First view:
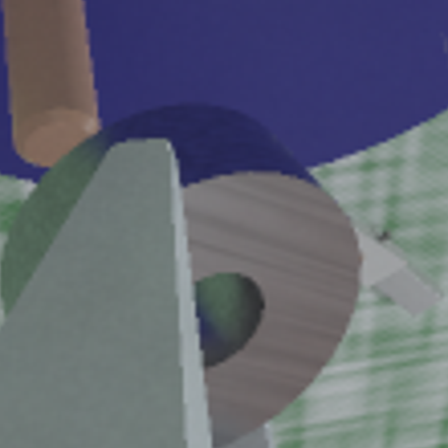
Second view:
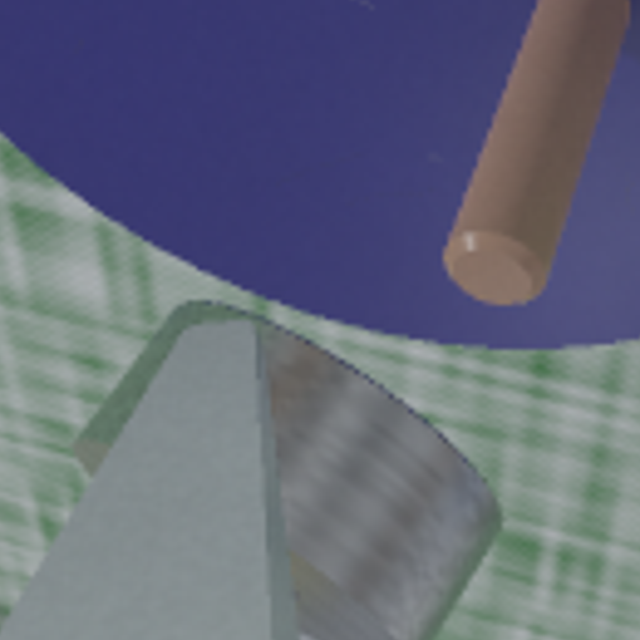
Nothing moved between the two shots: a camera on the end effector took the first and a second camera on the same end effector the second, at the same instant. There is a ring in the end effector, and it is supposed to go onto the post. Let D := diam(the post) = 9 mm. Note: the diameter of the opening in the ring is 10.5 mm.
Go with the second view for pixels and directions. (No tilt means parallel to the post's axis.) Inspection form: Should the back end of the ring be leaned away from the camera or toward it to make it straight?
The back end should be leaned 17° toward the camera.

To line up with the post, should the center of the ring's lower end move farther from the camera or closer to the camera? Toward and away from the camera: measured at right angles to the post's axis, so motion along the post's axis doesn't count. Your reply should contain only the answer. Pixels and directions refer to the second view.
Closer

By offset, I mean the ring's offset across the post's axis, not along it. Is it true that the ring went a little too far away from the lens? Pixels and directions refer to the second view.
Yes

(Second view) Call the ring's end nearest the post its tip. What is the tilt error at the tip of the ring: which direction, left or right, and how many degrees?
Right, 13°

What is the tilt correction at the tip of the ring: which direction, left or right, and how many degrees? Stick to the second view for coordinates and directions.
Left, 13°

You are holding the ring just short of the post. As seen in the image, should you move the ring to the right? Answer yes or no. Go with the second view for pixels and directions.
Yes

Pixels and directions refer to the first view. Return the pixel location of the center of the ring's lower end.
(156, 243)

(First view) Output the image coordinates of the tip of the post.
(58, 145)

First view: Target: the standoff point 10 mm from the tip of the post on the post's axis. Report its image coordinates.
(66, 219)

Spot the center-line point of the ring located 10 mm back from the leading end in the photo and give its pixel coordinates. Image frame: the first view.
(197, 302)

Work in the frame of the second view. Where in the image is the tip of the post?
(491, 277)

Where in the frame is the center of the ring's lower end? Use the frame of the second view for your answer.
(337, 420)

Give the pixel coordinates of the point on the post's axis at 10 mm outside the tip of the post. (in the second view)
(459, 370)

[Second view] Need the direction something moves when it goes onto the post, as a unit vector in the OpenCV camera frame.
[0.24, -0.70, 0.67]

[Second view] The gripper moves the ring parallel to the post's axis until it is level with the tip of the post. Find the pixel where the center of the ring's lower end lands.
(396, 269)

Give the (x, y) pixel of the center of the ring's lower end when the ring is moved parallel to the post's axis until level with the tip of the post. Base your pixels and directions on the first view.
(137, 122)

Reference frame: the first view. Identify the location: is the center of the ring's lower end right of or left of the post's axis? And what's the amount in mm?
8.3 mm right

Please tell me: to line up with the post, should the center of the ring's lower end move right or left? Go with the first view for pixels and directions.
Left

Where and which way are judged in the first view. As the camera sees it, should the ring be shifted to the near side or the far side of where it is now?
the far side
